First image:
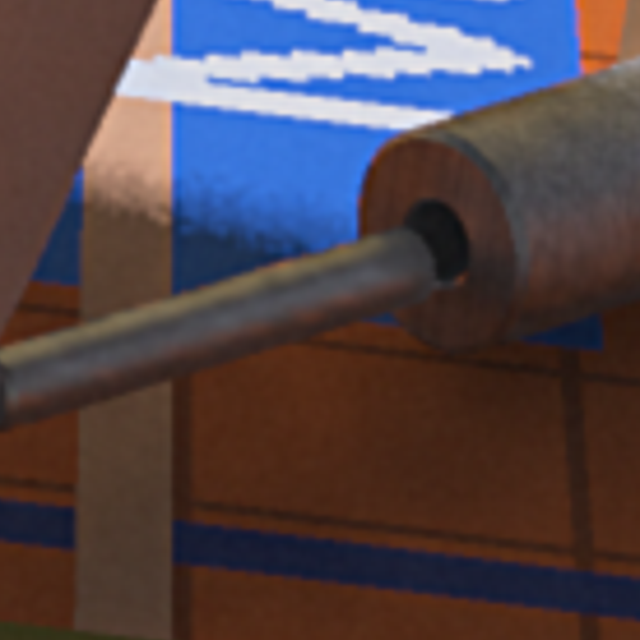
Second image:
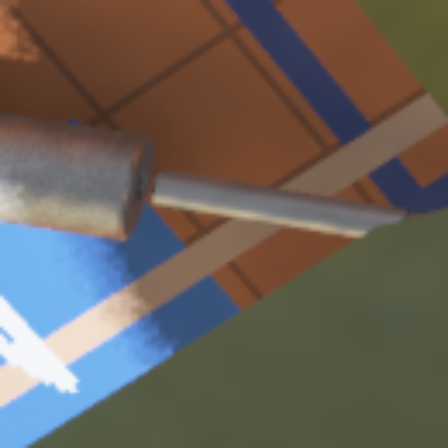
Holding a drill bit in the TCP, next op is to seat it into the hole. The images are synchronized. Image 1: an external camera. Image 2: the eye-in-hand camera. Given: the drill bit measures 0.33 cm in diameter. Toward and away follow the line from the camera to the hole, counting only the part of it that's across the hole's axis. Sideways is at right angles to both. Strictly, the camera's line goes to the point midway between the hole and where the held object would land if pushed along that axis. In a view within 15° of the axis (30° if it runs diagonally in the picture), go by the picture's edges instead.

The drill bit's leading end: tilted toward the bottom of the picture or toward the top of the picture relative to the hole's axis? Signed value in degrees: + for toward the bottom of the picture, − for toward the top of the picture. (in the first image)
1
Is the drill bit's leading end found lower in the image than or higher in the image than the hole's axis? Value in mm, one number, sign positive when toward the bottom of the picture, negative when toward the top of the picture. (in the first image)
0.5
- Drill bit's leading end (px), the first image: (411, 264)
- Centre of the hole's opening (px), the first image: (436, 243)
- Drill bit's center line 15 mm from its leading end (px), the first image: (157, 342)
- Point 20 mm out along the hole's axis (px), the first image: (97, 351)
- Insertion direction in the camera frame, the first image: [0.75, -0.19, 0.64]
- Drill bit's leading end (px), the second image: (155, 186)
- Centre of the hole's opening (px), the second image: (139, 188)
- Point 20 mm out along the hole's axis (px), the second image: (341, 219)
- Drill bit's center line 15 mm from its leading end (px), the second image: (306, 211)
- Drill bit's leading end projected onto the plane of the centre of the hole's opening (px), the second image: (142, 184)
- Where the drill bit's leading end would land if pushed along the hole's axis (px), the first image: (433, 257)
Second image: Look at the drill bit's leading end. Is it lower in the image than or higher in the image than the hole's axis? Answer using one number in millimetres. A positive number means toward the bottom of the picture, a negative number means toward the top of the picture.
-0.4
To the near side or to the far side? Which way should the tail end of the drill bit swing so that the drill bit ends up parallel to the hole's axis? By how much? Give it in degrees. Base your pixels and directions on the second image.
0°
